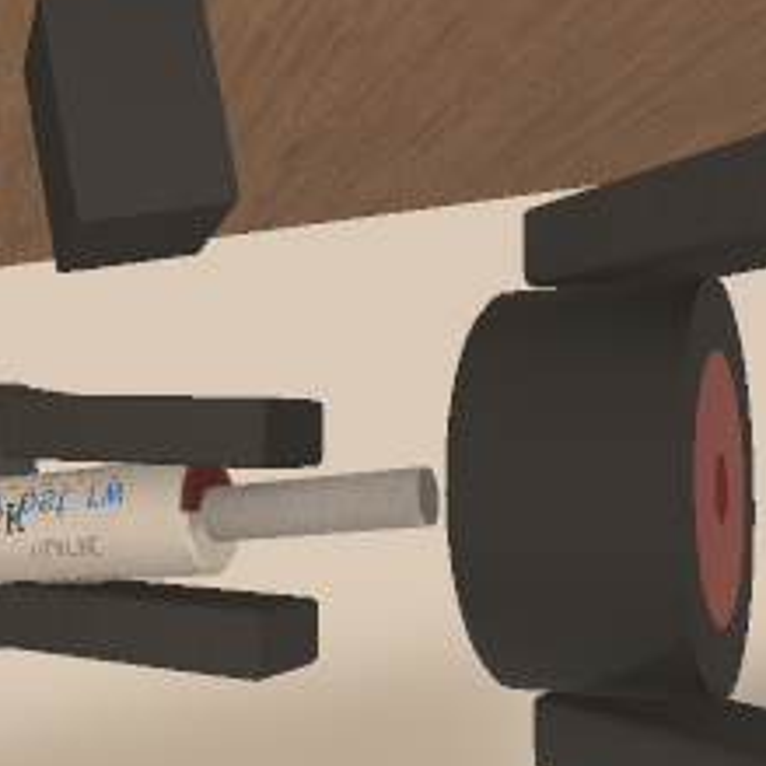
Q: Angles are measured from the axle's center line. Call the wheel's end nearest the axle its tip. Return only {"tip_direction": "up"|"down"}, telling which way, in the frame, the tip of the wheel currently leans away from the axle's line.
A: {"tip_direction": "up"}

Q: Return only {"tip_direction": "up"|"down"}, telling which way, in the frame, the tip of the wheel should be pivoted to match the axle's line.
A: {"tip_direction": "down"}

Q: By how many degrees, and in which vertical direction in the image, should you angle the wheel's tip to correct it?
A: 5° down

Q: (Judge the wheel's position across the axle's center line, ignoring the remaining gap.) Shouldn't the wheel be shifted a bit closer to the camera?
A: No
